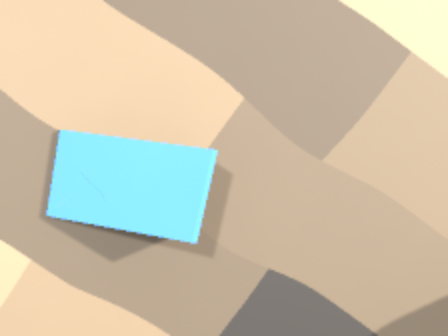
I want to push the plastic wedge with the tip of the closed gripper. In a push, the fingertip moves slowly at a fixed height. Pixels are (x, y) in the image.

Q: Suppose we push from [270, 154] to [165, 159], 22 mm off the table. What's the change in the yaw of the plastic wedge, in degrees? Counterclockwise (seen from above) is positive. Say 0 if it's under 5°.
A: 25
